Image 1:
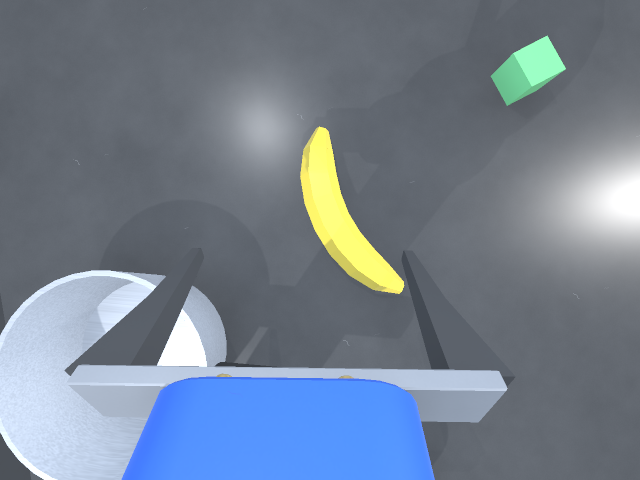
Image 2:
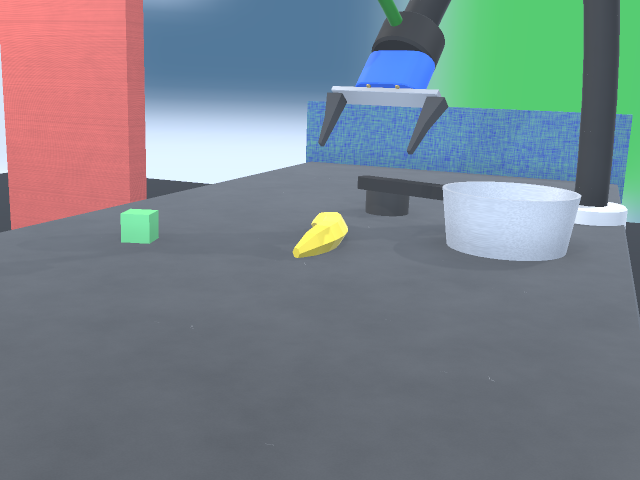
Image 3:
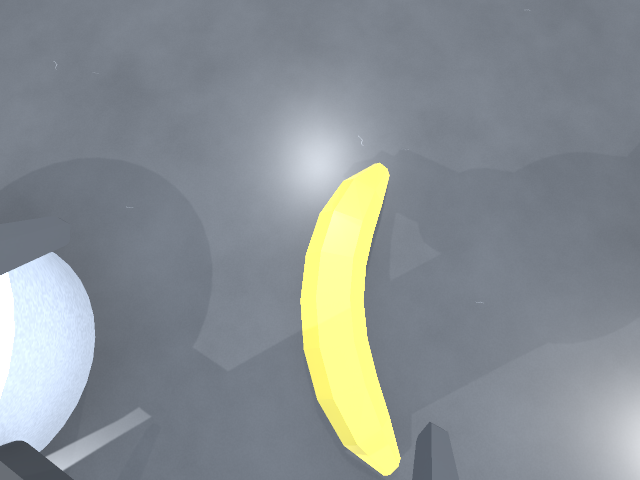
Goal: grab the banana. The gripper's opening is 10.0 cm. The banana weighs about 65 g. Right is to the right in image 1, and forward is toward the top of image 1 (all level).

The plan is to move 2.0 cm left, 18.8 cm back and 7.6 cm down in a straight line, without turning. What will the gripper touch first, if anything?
The pan
